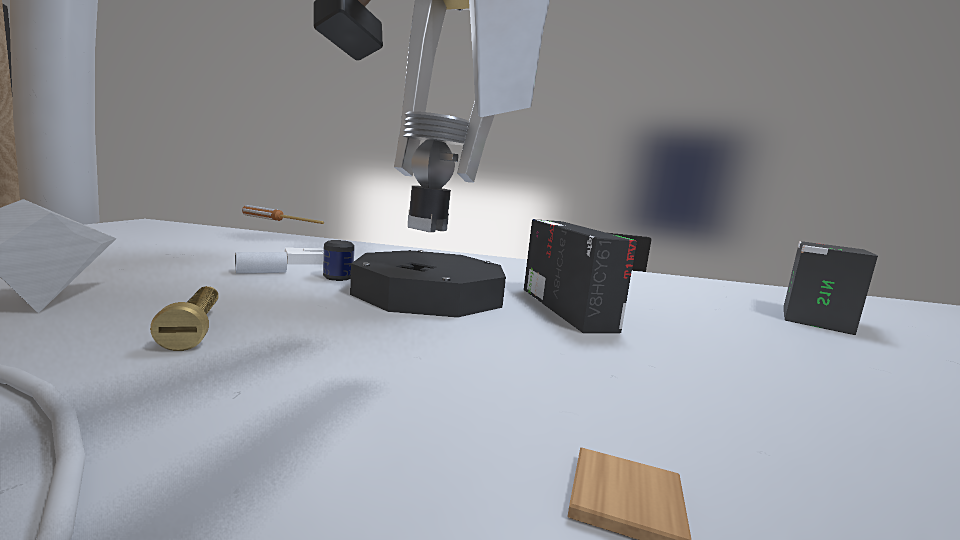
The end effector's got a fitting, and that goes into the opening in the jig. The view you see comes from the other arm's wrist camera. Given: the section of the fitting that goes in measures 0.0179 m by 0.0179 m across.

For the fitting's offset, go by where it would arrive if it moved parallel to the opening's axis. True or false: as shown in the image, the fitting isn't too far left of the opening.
True
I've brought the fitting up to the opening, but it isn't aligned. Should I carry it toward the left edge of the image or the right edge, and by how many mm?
The left edge, 4.8 mm
